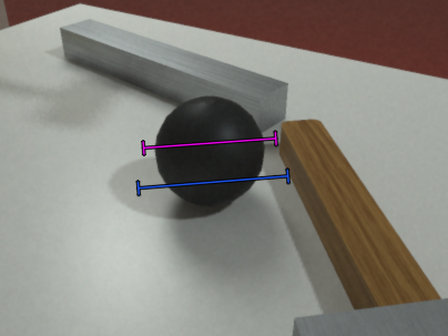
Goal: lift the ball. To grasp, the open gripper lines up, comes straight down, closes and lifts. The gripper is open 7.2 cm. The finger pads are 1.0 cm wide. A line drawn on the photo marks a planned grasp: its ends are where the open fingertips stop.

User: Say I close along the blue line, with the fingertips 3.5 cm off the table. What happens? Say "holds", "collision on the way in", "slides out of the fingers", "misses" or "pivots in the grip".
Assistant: misses
